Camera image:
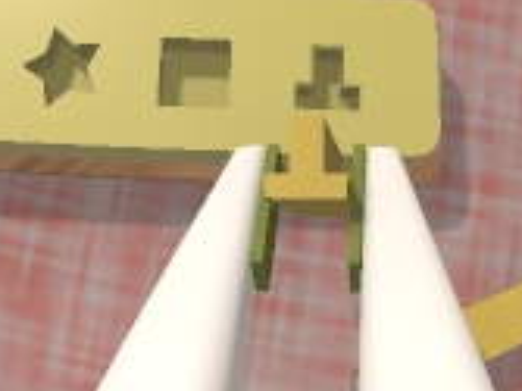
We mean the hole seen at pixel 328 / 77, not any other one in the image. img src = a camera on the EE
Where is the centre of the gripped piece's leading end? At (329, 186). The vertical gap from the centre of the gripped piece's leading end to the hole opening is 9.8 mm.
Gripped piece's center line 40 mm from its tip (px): (311, 163)
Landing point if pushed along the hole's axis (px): (324, 192)
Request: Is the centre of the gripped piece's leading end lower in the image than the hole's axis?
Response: Yes
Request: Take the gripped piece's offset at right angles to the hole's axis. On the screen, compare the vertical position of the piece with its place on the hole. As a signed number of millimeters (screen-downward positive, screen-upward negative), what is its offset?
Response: +29.4 mm
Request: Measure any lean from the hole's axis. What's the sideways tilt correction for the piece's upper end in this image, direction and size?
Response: Right, 11°
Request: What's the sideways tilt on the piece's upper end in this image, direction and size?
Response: Left, 11°
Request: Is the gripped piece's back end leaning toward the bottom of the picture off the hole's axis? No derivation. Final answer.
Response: Yes
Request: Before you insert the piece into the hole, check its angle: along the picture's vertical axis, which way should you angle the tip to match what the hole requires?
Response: Down
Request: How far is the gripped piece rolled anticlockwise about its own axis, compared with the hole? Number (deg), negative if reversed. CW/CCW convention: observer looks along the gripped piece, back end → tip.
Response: -1
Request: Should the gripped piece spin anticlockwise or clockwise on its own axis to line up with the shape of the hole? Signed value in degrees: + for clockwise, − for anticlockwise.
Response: -1
